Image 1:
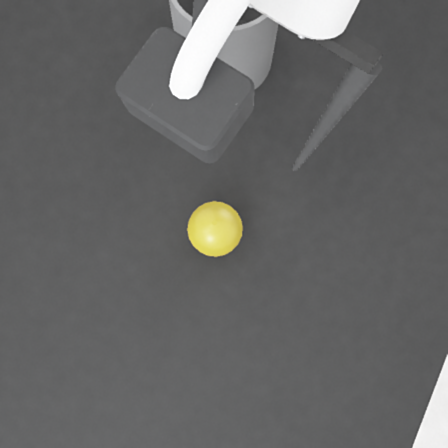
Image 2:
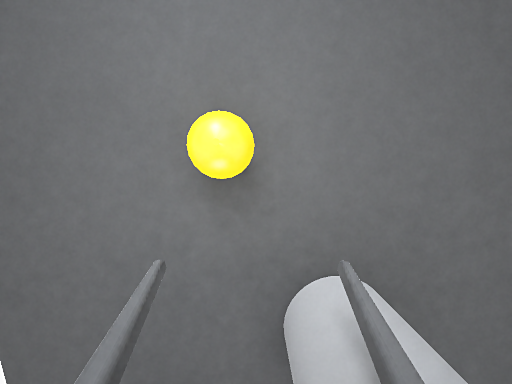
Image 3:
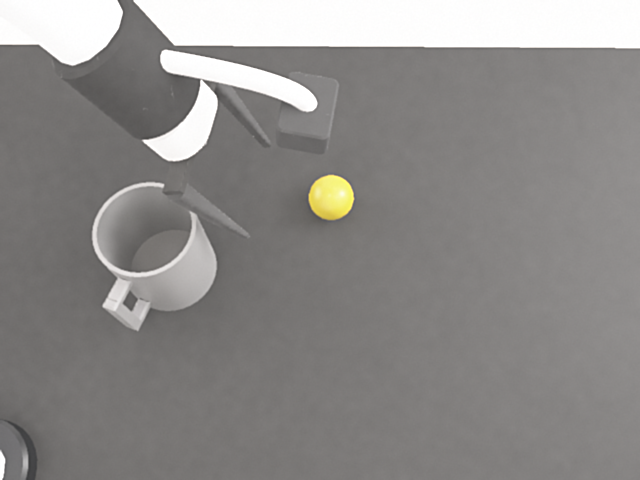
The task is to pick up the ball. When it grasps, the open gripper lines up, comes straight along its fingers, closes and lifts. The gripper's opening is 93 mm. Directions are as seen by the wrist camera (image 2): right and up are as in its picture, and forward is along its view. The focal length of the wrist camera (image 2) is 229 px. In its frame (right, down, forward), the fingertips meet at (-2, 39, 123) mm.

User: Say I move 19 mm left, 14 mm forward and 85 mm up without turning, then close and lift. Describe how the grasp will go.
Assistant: It slips out as the fingers close.

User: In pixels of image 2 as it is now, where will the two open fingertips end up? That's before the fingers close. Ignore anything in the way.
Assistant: (142, 114) and (298, 116)

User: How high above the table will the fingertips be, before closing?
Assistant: 37 mm

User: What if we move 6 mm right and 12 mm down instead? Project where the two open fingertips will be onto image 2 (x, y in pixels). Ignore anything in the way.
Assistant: (177, 286) and (349, 287)

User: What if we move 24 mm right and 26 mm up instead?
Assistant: (210, 216) and (382, 217)

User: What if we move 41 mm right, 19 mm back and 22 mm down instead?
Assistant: (239, 327) and (443, 327)

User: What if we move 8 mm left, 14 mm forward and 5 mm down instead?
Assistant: (161, 265) and (316, 266)

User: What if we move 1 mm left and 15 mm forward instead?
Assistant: (174, 256) and (328, 257)

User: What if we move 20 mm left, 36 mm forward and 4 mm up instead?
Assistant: (158, 242) and (291, 243)

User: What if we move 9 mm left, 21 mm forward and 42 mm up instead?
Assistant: (164, 186) and (312, 187)
